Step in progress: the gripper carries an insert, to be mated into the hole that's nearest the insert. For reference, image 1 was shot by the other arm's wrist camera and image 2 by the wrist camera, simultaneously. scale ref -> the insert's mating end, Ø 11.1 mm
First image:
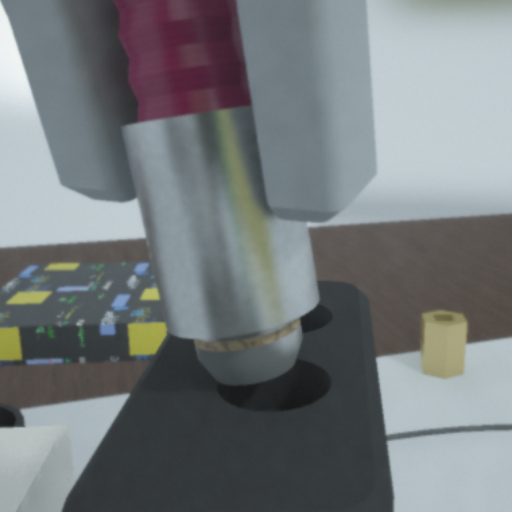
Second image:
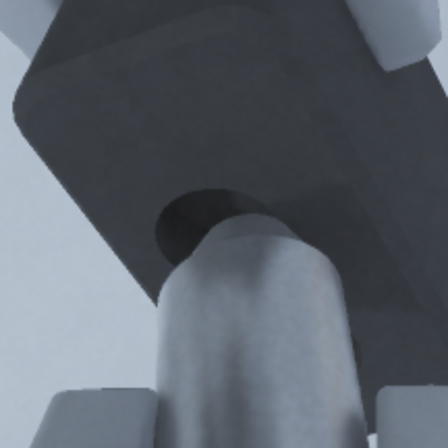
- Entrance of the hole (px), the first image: (274, 382)
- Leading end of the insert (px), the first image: (254, 367)
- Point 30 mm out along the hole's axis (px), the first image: (265, 82)
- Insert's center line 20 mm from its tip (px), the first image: (218, 180)
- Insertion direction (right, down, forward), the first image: [0.00, 0.96, 0.30]
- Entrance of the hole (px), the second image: (219, 236)
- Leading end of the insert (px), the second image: (247, 248)
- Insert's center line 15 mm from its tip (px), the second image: (257, 386)
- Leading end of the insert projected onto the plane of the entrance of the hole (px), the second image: (249, 241)
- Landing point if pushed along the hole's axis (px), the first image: (255, 374)

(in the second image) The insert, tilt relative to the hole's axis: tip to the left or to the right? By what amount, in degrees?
Left, 9°

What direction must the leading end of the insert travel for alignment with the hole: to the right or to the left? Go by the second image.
Left

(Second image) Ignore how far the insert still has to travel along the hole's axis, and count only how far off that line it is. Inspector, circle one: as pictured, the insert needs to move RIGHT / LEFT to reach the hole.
Left
